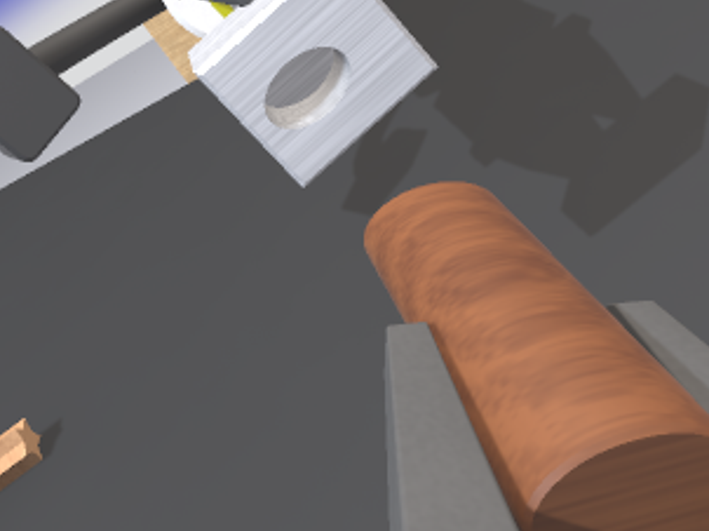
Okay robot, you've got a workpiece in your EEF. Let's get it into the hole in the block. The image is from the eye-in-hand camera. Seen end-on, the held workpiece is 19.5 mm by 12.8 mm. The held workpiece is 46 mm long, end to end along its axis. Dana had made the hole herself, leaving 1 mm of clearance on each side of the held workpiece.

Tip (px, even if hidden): (432, 226)
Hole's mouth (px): (307, 88)
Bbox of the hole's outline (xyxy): [264, 47, 350, 128]
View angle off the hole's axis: 21 degrees
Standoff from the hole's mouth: 67.4 mm
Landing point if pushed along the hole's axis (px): (318, 83)

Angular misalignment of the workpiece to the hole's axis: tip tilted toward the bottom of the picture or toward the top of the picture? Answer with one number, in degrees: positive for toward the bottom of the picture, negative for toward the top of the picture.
-1

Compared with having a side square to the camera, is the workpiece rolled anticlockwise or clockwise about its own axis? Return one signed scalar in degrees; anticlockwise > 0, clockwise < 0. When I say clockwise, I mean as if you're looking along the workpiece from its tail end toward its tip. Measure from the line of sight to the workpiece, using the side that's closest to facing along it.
-27

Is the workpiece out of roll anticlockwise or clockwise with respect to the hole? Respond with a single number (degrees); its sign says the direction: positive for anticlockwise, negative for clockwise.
-32

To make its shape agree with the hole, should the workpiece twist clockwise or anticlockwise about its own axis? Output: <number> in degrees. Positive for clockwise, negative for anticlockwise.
-32

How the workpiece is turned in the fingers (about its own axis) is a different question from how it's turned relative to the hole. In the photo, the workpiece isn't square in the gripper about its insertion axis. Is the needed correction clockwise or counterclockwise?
Clockwise

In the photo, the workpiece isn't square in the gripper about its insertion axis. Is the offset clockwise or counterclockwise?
Counterclockwise
